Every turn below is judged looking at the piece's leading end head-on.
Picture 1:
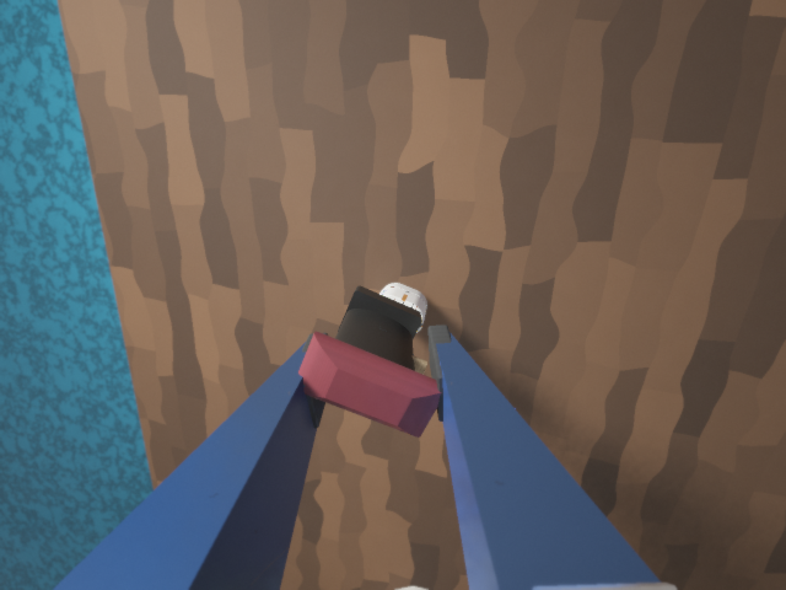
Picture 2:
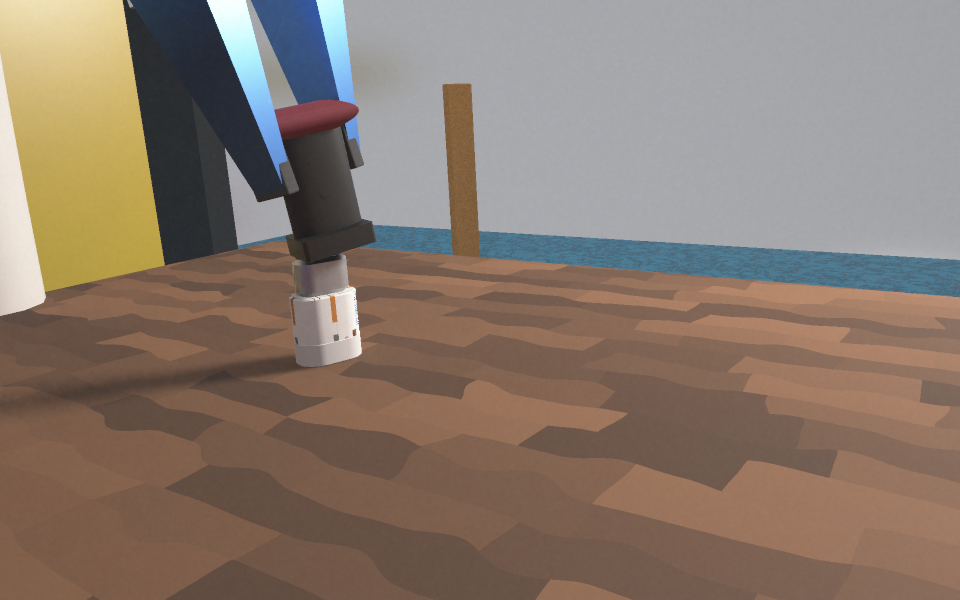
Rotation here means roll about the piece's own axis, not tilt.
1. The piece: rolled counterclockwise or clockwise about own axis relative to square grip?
counterclockwise
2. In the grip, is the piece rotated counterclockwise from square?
yes
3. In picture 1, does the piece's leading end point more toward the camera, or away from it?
away
